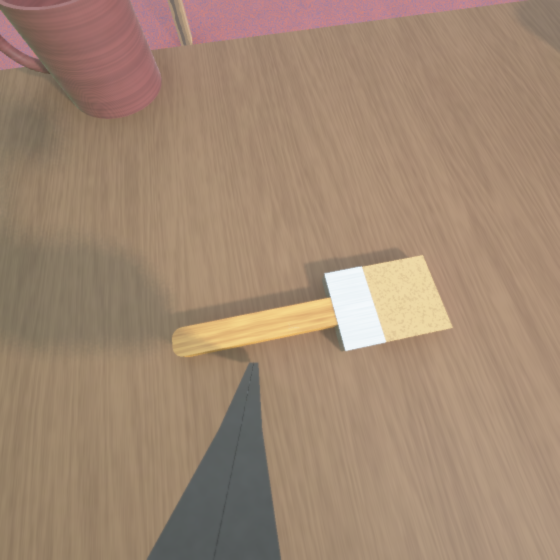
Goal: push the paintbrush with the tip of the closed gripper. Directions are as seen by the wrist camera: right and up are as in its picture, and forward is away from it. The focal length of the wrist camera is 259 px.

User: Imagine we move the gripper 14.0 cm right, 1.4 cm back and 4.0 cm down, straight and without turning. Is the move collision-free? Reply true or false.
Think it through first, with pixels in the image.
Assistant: Path of the gripper's tip: (254, 366) to (495, 444)
Height above the table: 0.7 cm to 0.7 cm
Nothing is in the way.
Answer: true
